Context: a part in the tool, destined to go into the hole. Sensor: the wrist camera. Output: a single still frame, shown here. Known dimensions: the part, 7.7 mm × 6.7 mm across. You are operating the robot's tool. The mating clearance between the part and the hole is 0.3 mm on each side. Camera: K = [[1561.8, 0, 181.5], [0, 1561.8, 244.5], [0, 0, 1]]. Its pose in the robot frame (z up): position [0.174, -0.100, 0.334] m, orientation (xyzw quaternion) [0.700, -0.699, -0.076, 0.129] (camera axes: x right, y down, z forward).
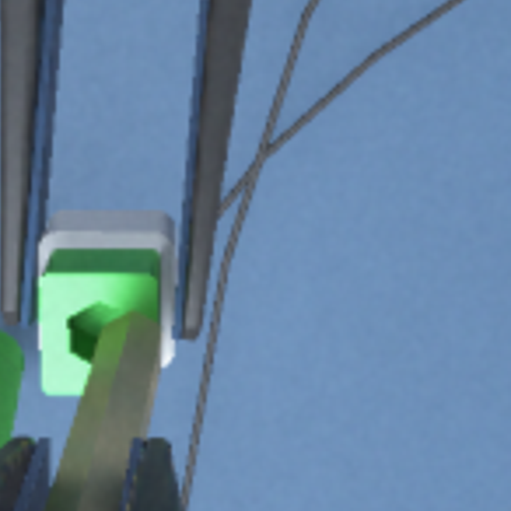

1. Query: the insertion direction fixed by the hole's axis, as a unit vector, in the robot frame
[0.00, -0.09, -1.00]

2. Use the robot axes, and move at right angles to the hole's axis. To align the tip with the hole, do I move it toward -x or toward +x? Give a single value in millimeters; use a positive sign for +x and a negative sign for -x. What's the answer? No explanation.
0.3

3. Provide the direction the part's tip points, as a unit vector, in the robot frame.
[0.01, -0.14, -0.99]

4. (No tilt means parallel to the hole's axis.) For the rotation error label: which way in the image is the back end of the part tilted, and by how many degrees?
Left, 2°

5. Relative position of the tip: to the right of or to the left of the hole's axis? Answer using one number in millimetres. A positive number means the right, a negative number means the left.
3.9

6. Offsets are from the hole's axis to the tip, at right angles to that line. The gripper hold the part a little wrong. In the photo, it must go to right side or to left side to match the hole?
Left side

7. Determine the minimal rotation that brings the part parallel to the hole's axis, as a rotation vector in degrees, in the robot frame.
[2, 1, 0]

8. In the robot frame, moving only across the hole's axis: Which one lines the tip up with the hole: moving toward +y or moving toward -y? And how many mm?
3.9 mm +y

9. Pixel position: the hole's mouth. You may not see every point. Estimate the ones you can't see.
x=99, y=335

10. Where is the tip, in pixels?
x=133, y=340

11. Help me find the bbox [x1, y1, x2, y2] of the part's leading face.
[108, 314, 159, 366]

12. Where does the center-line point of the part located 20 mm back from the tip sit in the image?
x=115, y=410

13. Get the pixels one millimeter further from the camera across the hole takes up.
8.3

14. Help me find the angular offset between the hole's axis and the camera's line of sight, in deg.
20

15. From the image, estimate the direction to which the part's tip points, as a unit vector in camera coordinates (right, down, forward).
[0.06, -0.29, 0.95]

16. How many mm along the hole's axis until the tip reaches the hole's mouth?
0.6 mm

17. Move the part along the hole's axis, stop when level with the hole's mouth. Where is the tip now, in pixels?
x=134, y=338
